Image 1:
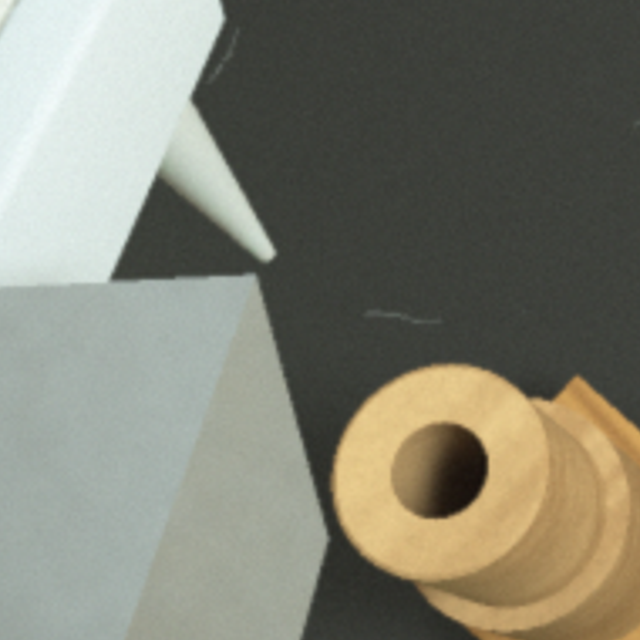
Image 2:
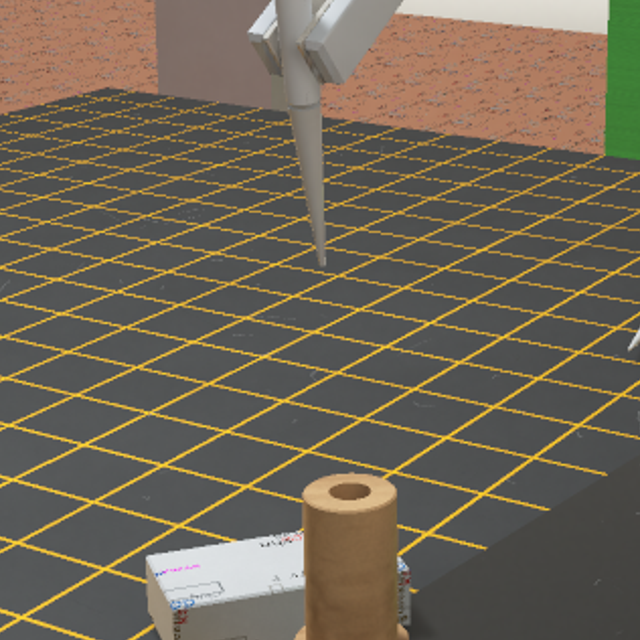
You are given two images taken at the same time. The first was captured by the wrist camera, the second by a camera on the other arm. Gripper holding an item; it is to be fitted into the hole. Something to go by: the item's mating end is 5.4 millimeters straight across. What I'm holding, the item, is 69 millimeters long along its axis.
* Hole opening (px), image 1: (439, 470)
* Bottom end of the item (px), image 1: (265, 253)
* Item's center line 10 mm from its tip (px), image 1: (212, 189)
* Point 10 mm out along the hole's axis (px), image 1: (408, 452)
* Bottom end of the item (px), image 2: (322, 265)
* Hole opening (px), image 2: (349, 491)
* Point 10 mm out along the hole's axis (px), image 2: (349, 439)
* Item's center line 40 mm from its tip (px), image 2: (296, 36)
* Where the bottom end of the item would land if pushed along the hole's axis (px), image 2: (326, 506)
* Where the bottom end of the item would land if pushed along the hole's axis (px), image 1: (434, 377)
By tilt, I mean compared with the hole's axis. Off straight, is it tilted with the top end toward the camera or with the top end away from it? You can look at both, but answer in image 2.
Top toward
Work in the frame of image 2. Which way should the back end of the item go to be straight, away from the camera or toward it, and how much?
Away from the camera, 7 degrees.
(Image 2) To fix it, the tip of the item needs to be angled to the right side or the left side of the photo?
It needs to be angled to the left side.
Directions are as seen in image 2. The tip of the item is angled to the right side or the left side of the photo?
It is angled to the right side.
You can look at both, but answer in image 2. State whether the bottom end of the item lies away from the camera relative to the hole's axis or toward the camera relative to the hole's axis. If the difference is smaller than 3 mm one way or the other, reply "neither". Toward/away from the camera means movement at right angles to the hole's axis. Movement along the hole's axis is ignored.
Toward
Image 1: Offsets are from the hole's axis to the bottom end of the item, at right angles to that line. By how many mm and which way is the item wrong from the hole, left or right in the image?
1 mm left
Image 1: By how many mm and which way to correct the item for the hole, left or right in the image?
1 mm right
